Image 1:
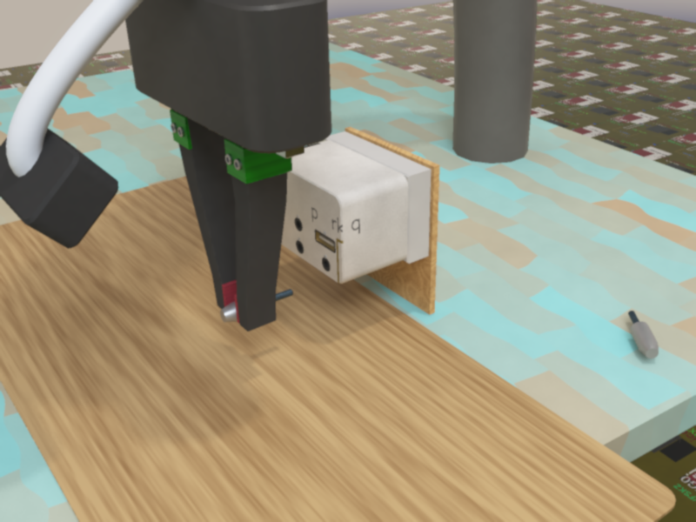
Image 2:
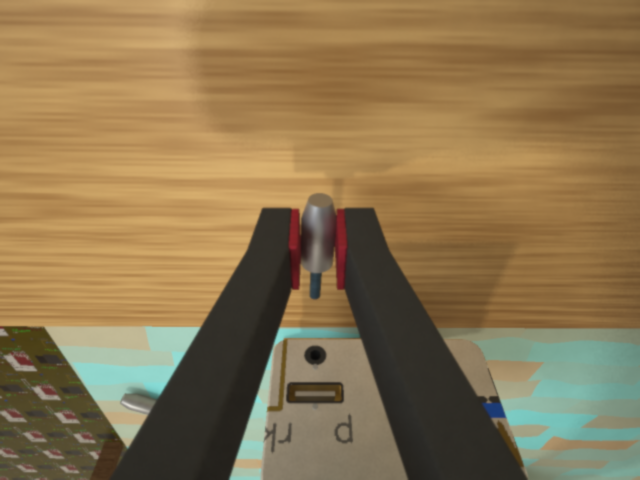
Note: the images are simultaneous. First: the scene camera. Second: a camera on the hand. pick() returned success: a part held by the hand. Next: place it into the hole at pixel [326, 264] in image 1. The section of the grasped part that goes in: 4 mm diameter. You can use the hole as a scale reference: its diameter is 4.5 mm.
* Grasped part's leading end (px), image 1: x=291, y=291
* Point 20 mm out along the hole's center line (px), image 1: x=296, y=275
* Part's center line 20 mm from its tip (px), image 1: x=260, y=303
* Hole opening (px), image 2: x=315, y=355
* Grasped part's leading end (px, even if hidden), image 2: x=314, y=296
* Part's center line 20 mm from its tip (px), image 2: x=317, y=256
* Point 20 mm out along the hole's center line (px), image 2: x=315, y=324
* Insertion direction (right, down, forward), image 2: [-0.01, 0.74, 0.67]
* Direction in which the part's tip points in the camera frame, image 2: [-0.05, 0.74, 0.67]
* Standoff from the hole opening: 23.9 mm
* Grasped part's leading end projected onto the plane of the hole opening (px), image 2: x=314, y=334
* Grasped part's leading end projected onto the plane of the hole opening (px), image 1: x=327, y=278
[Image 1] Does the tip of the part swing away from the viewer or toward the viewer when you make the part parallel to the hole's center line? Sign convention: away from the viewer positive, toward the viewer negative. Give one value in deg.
2
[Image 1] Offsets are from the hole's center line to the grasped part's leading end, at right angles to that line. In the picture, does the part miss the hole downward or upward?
It misses downward in the picture.
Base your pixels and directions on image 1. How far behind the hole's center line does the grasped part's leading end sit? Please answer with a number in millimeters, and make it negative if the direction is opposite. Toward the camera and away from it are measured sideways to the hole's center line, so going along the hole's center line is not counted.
4.9
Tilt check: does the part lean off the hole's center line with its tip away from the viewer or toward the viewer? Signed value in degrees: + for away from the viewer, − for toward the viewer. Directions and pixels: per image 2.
0
